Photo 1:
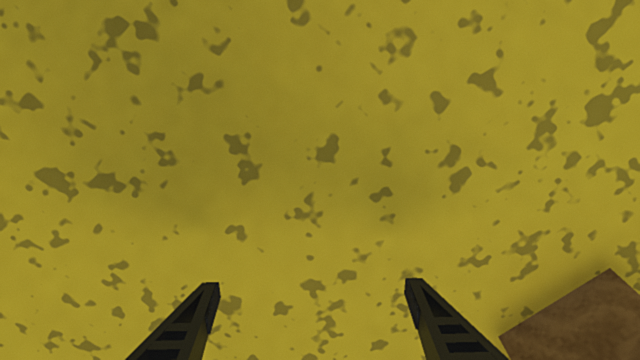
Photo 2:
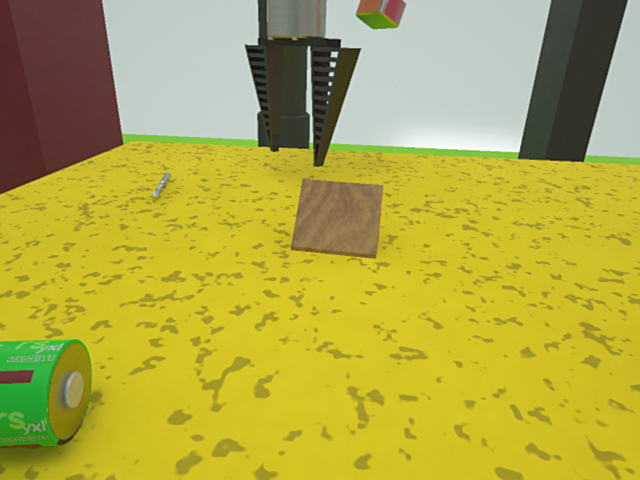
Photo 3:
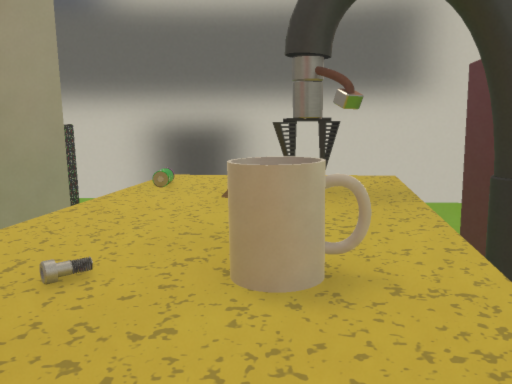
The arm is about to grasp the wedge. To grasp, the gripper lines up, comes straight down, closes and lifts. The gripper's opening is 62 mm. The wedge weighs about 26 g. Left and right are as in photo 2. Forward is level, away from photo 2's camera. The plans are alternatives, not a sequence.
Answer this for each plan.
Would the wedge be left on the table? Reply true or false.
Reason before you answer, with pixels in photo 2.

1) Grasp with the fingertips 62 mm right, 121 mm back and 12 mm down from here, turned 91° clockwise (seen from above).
Open fingertips: (343, 229) and (409, 211)
Their height above the table: 18 mm
Way in: clear.
The fingers overlap it by 16 mm from their tips.
They meet a corner or a slope.
That's too steep for friction to hold.
Answer: true

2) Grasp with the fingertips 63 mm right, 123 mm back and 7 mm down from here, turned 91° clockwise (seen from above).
Open fingertips: (344, 223) and (412, 205)
Their height above the table: 23 mm
Way in: clear.
The fingers overlap it by 6 mm from their tips.
They meet a corner or a slope.
That's too steep for friction to hold.
Answer: true
